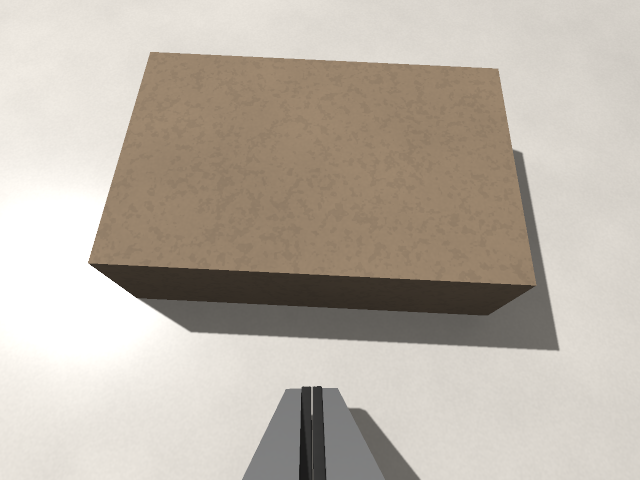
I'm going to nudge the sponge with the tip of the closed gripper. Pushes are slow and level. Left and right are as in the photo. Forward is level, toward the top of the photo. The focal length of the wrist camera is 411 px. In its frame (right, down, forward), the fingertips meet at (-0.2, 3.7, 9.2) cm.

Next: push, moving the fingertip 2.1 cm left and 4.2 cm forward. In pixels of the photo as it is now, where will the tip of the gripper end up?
(234, 232)

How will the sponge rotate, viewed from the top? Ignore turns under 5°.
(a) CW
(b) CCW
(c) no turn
a

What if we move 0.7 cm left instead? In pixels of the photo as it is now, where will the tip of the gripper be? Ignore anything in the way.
(281, 402)
